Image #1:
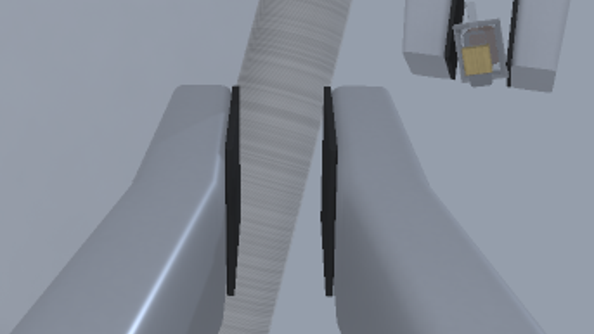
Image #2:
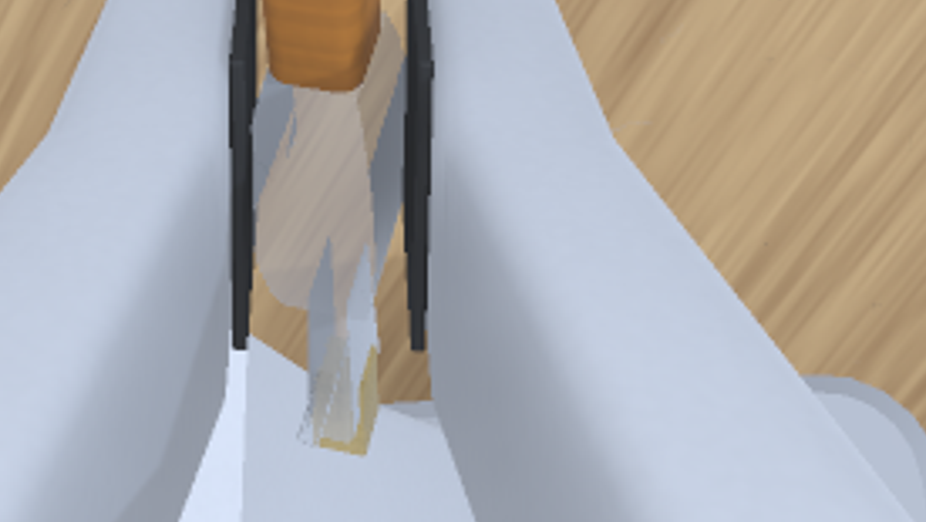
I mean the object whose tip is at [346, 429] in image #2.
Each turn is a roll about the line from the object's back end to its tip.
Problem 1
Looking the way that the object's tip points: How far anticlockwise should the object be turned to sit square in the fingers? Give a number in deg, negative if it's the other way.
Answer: 15
